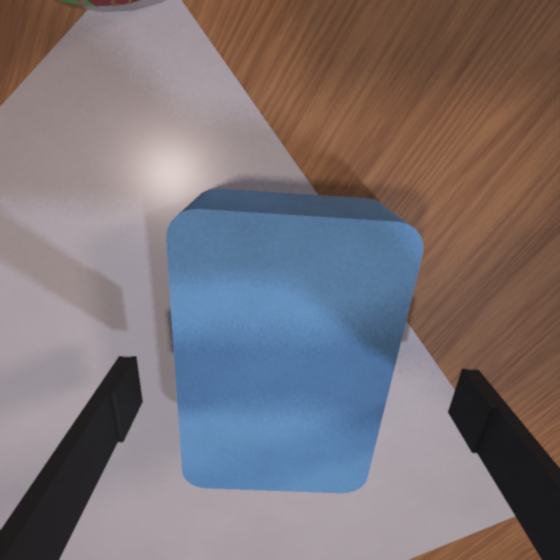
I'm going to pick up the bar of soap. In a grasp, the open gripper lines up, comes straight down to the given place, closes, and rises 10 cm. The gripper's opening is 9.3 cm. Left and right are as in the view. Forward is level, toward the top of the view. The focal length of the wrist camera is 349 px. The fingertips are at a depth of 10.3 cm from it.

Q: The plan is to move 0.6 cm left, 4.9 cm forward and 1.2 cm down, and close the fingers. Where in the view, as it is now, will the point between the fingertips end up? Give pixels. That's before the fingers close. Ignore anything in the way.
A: (280, 211)

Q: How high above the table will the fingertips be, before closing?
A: 1.1 cm

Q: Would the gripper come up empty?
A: No.

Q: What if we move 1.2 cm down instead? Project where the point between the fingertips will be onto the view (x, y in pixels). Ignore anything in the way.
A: (297, 359)

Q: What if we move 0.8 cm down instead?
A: (297, 368)

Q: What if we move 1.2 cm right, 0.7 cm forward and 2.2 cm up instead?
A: (358, 424)
